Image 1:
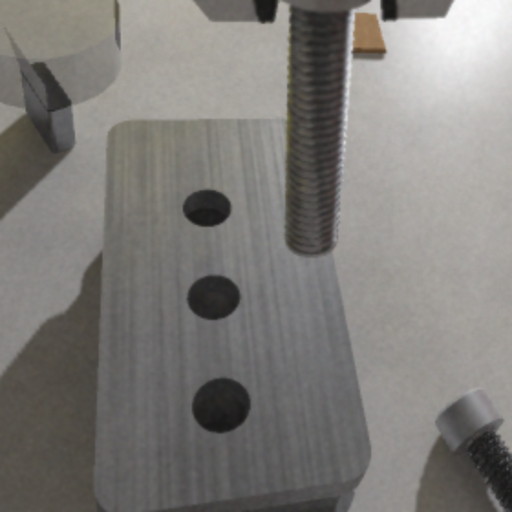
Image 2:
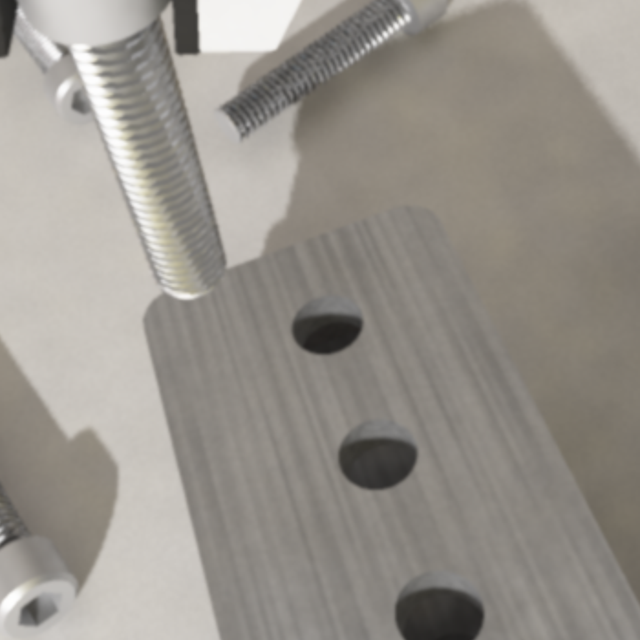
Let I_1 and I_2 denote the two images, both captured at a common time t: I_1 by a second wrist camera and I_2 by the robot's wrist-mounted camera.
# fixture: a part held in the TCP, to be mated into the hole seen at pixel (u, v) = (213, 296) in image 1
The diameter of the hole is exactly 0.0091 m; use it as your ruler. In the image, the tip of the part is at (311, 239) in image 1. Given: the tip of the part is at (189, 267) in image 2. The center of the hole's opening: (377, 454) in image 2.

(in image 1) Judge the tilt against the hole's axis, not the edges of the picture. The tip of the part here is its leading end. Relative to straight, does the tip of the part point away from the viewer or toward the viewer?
toward
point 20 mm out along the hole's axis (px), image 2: (344, 353)
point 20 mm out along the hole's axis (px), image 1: (220, 227)
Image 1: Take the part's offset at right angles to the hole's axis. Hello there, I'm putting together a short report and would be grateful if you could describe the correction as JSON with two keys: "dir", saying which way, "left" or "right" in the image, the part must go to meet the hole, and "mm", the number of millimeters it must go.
{"dir": "left", "mm": 14}
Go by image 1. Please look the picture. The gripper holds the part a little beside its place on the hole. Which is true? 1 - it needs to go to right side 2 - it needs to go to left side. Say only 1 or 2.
2
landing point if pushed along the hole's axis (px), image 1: (288, 342)
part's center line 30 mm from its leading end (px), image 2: (129, 80)
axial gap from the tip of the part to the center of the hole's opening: 29 mm
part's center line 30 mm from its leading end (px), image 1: (319, 68)
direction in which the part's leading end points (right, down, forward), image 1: [-0.10, 0.81, 0.58]
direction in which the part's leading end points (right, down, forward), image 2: [0.16, 0.57, 0.81]
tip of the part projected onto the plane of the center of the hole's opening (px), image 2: (257, 418)
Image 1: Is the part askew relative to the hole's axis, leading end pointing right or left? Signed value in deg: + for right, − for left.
6
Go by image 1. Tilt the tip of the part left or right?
Left
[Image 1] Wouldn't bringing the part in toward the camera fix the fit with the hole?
No
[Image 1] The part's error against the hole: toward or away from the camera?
Toward
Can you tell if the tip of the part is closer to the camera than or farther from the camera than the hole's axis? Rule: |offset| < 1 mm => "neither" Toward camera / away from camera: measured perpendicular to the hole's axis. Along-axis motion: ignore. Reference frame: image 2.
farther
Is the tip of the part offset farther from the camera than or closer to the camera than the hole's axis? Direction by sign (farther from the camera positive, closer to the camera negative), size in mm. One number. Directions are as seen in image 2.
10
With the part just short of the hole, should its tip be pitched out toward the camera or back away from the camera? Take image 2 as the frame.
Out toward the camera
